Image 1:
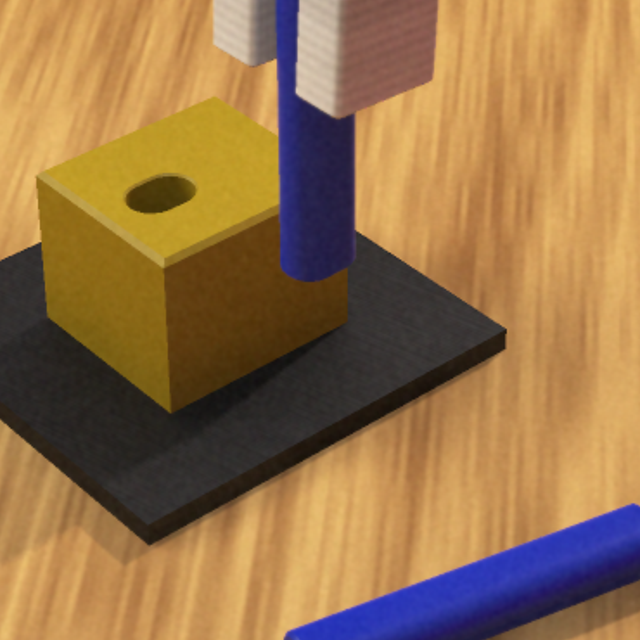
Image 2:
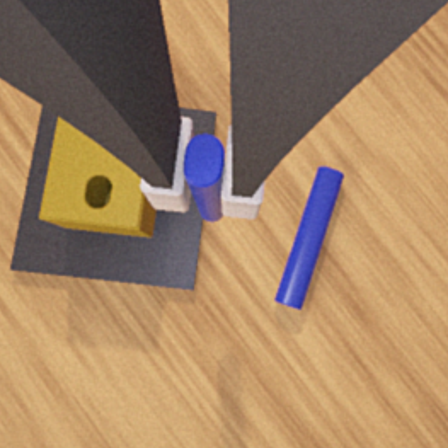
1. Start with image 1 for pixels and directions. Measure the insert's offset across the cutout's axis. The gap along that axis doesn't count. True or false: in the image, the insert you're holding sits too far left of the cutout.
False
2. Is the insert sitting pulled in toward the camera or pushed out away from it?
Pulled in toward the camera, 32.1 mm.
